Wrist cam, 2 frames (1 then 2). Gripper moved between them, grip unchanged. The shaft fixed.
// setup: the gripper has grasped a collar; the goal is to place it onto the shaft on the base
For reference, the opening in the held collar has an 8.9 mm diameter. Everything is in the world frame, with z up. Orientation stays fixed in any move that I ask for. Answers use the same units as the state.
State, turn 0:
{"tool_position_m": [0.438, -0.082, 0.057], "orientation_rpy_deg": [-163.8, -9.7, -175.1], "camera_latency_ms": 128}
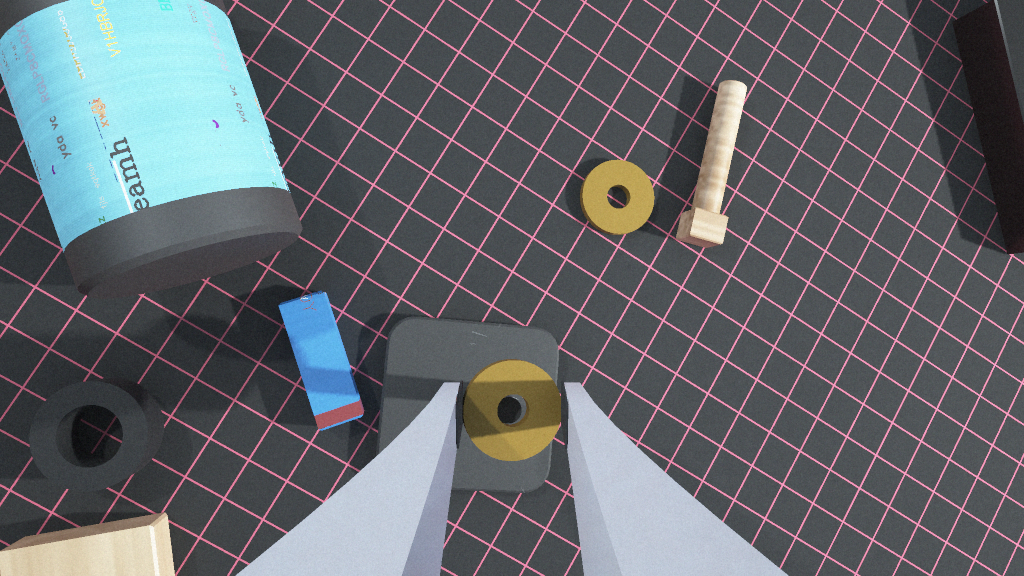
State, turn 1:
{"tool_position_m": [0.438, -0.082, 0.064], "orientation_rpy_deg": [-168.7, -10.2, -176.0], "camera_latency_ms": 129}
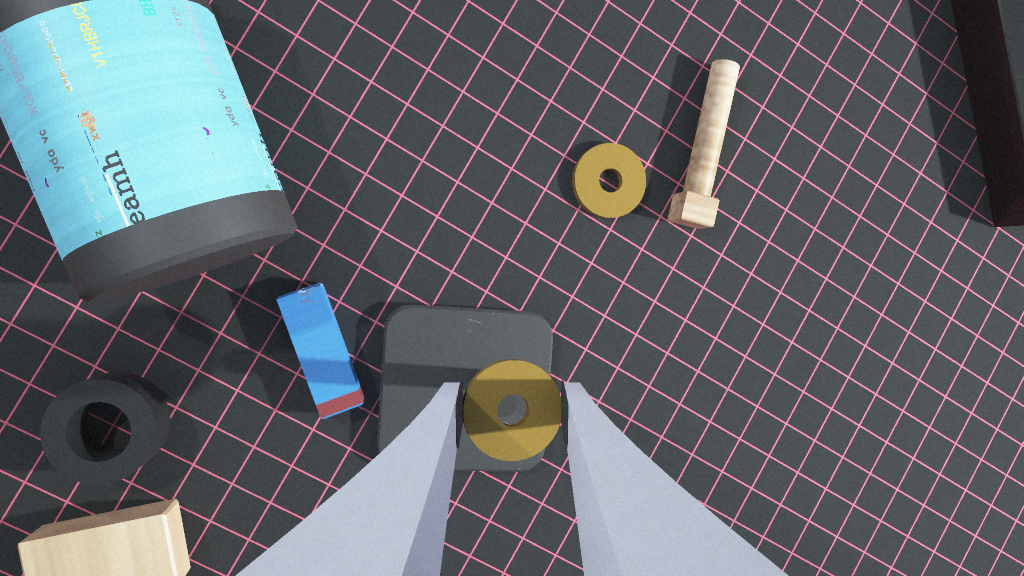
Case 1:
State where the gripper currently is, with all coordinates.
[0.438, -0.082, 0.064]
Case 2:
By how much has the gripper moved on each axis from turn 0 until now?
[0.000, 0.000, 0.007]
